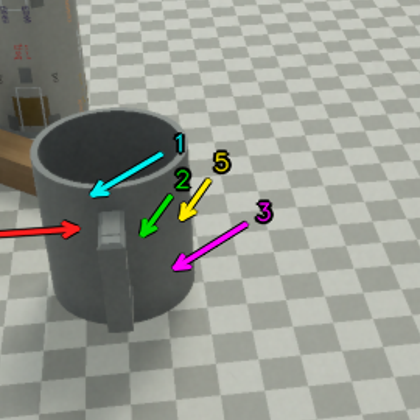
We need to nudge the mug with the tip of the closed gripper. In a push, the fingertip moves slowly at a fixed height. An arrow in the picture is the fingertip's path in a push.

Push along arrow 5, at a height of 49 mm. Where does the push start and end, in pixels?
From (208, 180) to (181, 218)

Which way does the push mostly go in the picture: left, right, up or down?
down

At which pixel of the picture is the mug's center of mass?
(118, 231)

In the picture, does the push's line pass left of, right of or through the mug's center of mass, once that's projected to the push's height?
Right of it

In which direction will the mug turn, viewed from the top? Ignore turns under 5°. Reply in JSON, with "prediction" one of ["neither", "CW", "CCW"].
{"prediction": "CW"}
